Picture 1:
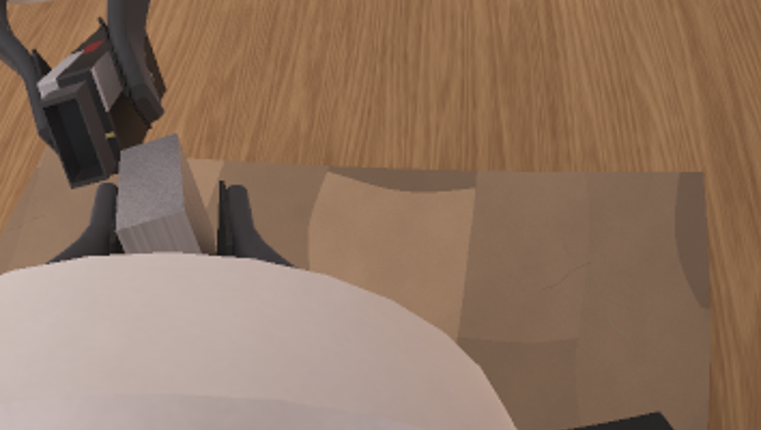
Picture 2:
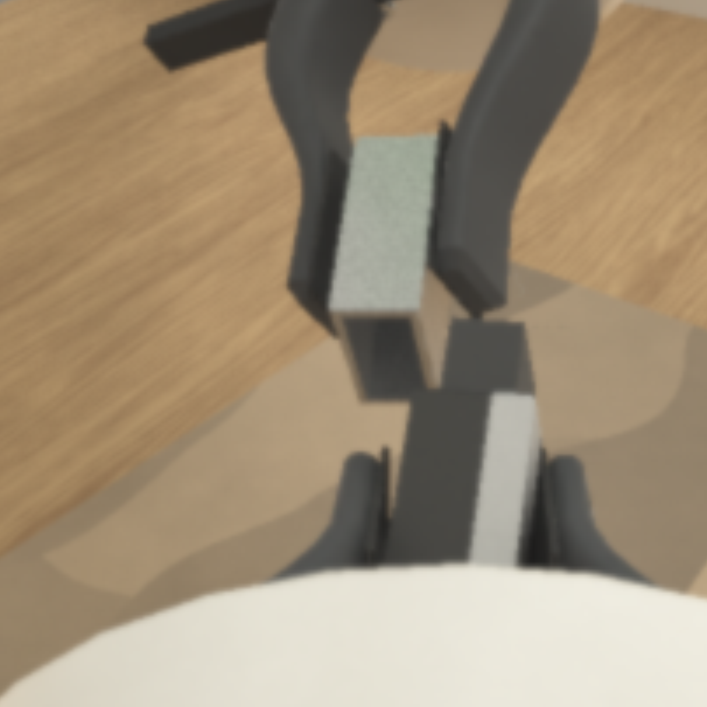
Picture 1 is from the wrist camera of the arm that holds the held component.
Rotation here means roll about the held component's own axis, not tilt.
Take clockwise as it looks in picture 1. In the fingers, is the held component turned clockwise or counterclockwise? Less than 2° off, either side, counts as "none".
counterclockwise
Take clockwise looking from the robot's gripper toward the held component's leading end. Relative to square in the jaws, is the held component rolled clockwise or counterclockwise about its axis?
counterclockwise
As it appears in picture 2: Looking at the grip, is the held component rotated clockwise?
yes
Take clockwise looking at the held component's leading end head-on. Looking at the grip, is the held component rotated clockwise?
yes
